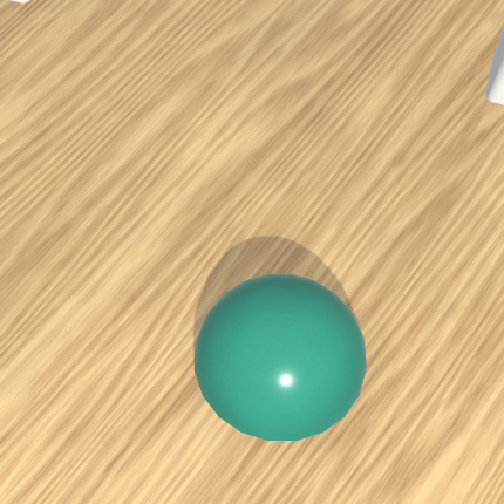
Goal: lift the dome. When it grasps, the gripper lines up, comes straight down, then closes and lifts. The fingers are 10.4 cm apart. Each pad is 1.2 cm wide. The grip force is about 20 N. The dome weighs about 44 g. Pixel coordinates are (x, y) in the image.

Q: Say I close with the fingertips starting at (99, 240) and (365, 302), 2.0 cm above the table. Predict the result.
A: A finger catches its edge, and pushes it aside.
